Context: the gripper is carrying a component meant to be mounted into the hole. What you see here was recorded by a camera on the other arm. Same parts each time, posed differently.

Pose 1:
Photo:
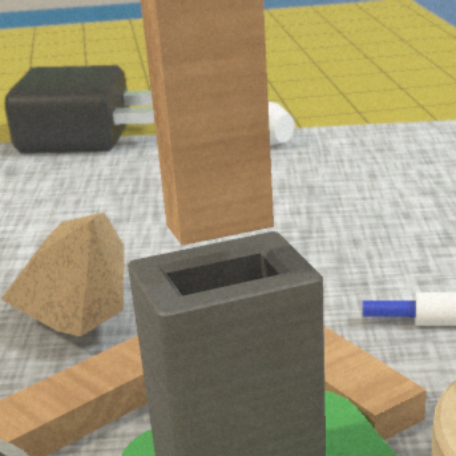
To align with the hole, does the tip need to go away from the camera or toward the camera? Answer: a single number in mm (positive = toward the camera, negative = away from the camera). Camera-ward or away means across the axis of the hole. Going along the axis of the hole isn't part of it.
0
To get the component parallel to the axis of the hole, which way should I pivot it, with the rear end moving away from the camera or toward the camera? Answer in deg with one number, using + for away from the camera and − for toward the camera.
0.0
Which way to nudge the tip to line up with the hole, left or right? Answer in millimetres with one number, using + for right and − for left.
0
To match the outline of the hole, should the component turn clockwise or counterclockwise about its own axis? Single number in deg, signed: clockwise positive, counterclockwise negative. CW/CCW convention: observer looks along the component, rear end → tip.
0.0
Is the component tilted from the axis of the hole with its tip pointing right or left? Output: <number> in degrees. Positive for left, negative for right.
0.0
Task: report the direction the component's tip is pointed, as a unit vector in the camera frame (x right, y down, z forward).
[0.03, 0.84, 0.54]
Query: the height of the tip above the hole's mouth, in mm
7 mm

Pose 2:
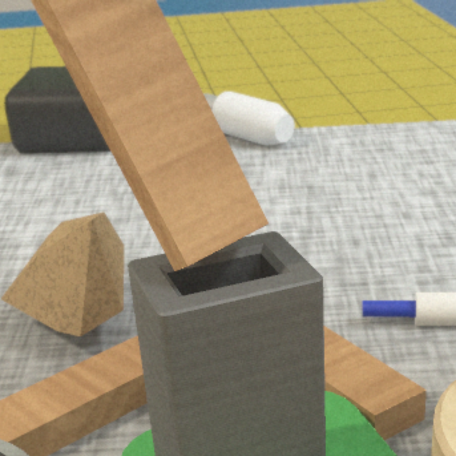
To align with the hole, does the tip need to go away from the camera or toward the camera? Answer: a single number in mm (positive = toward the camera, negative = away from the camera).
0
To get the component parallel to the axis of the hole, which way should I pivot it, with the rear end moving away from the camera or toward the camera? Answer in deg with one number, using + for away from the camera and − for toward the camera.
-23.7
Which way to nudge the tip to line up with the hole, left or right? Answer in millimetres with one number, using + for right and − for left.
0
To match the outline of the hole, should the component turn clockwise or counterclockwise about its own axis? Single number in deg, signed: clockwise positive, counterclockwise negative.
+6.7
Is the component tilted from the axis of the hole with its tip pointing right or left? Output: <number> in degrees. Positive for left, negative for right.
-22.9
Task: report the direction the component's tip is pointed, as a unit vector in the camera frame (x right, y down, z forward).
[0.45, 0.88, 0.17]
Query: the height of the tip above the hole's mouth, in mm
4 mm

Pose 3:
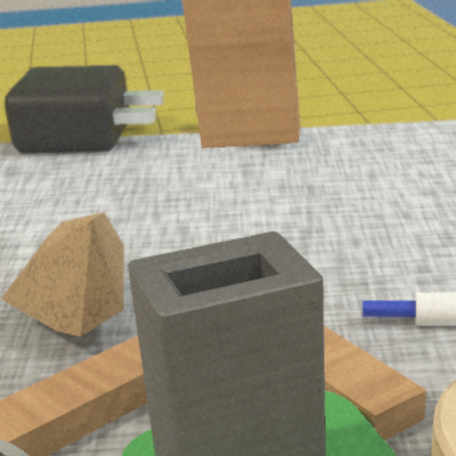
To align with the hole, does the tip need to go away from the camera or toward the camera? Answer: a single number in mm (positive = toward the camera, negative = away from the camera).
+7
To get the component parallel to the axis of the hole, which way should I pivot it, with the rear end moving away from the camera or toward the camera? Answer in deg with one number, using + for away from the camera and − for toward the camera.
-1.7
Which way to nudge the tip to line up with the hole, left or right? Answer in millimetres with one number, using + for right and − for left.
-6
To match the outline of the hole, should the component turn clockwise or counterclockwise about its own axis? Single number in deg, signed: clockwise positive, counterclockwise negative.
-25.0
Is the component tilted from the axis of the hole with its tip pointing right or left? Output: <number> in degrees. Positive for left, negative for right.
-2.4
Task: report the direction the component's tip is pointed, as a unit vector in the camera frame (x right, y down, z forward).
[0.07, 0.85, 0.52]
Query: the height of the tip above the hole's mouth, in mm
18 mm

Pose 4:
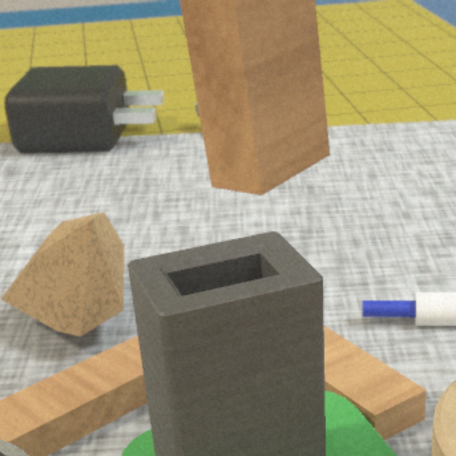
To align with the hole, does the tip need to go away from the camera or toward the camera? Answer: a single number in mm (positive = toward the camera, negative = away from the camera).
-18
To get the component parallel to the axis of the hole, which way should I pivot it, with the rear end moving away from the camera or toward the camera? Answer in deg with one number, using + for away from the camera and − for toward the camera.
-1.4
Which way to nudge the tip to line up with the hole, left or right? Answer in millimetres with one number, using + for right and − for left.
-8
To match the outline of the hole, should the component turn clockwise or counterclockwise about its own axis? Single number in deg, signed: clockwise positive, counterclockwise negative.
+30.8
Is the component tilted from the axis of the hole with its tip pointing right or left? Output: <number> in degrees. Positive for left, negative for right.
-4.7
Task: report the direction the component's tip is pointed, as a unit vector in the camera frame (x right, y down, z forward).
[0.11, 0.85, 0.52]
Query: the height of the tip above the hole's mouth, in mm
22 mm

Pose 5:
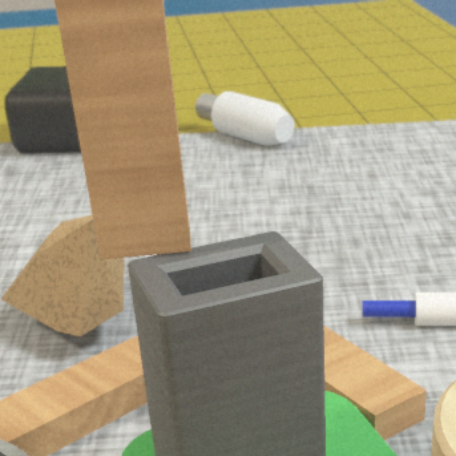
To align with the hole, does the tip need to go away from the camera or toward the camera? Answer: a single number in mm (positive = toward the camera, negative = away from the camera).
+10
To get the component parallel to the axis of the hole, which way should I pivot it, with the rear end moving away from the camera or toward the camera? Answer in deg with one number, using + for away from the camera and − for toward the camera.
-1.0
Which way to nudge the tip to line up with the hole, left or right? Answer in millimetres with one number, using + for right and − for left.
+12
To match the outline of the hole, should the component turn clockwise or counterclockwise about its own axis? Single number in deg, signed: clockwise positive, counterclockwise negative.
-16.2
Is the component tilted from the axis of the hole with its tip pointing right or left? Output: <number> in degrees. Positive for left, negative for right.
-0.9
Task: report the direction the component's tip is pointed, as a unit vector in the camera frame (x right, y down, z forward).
[0.04, 0.85, 0.53]
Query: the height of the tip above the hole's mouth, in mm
0 mm

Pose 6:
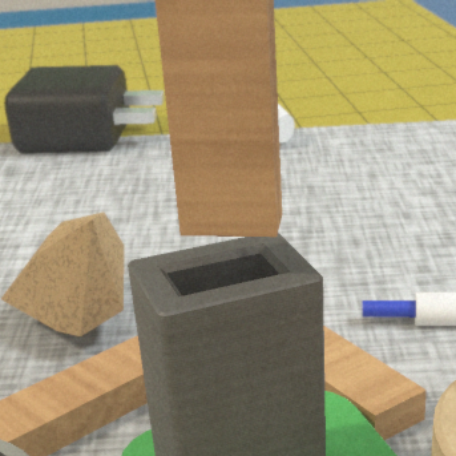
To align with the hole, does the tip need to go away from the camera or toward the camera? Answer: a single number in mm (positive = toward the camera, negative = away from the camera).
0
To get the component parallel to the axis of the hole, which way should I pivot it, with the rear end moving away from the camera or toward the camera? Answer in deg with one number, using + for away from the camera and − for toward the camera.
0.0
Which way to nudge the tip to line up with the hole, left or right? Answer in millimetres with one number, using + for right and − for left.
-2
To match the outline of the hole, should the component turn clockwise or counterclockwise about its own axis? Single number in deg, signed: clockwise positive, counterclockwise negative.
-28.4
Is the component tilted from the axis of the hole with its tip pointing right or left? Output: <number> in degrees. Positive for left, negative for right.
0.0
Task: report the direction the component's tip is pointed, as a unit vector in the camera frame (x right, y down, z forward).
[0.03, 0.84, 0.54]
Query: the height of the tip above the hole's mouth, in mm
7 mm
